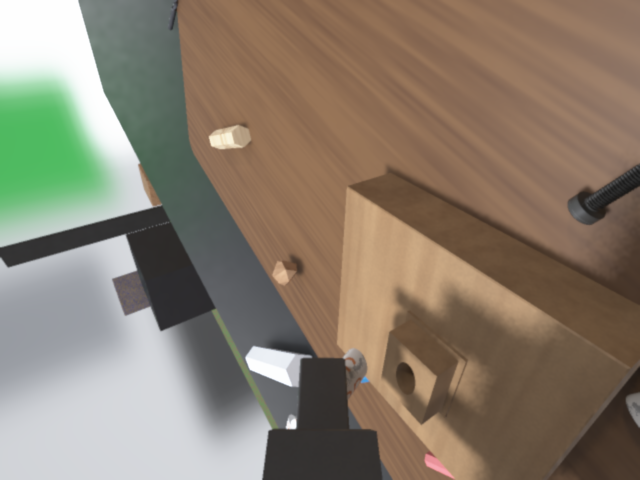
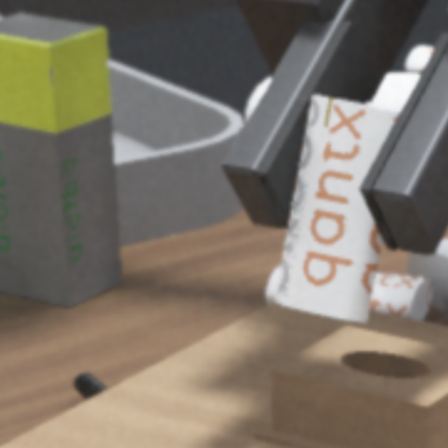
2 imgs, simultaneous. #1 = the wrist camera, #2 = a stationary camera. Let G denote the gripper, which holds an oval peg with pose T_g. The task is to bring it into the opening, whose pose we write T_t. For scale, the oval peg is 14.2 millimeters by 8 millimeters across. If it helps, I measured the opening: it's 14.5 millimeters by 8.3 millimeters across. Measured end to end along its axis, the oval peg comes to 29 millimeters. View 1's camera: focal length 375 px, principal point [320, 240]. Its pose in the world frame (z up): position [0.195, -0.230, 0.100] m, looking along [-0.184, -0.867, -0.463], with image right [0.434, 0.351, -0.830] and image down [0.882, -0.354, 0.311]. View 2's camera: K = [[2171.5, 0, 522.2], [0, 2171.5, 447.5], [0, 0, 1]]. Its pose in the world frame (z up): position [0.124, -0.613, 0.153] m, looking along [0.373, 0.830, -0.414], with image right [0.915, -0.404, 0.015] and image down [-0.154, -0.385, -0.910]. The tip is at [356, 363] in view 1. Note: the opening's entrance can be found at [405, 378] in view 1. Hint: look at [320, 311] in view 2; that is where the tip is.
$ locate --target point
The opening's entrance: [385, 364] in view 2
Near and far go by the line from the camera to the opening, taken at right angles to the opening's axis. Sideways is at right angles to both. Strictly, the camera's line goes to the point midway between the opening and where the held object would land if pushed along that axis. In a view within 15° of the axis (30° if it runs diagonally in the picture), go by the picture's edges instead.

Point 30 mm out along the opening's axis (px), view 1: [329, 429]
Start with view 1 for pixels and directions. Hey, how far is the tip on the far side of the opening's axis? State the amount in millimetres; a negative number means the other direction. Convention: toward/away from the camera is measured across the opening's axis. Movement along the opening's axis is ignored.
2.2
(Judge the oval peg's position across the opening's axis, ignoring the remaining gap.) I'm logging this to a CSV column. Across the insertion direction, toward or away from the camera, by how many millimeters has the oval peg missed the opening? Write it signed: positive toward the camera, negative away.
-2.2
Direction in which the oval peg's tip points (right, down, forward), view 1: [0.59, -0.47, 0.66]
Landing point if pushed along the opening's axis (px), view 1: [382, 348]
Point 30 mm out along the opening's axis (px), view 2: [382, 162]
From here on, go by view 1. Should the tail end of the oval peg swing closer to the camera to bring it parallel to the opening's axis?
No
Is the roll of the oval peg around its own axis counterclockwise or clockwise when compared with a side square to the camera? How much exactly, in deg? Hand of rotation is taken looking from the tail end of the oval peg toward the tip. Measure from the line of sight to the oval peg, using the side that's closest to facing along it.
Counterclockwise, 20°
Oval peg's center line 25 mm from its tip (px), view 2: [354, 131]
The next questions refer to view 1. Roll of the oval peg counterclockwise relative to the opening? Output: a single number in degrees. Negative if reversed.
2
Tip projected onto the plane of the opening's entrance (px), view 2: [322, 386]
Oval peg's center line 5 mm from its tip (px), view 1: [348, 374]
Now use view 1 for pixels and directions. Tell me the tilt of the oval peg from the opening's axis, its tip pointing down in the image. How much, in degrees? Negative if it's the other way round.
-19
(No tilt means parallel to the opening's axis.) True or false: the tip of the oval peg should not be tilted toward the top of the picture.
True
